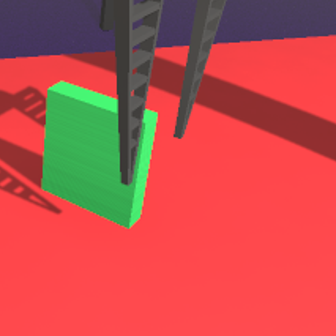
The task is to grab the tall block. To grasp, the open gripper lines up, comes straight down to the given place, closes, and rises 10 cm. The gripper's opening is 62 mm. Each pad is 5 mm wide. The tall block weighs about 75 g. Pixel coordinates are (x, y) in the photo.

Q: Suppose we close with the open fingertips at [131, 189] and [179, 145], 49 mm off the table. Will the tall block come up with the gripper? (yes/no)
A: no
